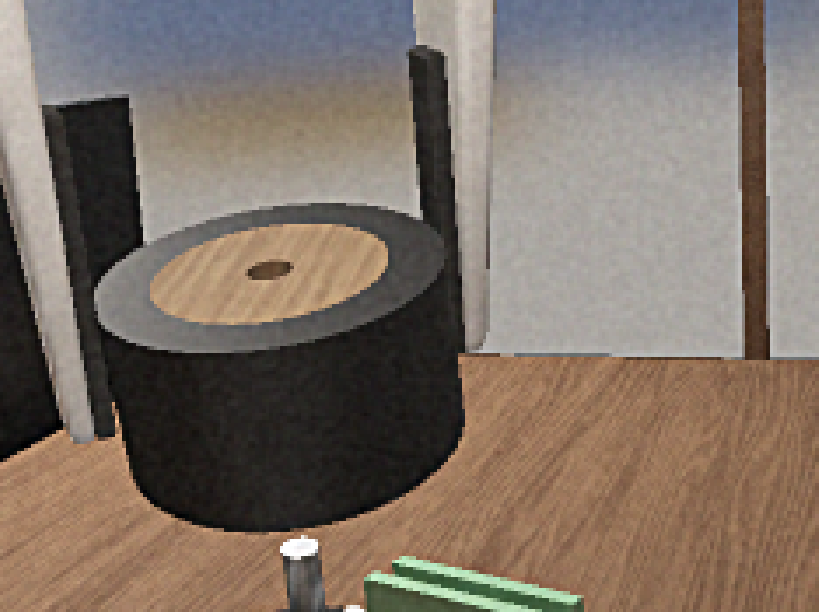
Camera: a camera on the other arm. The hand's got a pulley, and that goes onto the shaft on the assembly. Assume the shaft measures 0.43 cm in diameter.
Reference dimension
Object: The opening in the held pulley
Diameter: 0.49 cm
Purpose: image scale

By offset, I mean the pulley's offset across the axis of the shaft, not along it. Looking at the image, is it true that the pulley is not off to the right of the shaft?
No
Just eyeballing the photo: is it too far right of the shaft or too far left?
It's too far right.
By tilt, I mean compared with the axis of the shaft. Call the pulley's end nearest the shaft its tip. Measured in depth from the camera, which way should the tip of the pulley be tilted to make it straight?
Toward the camera
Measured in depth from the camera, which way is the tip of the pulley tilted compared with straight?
Away from the camera
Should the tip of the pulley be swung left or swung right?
It should be swung left.
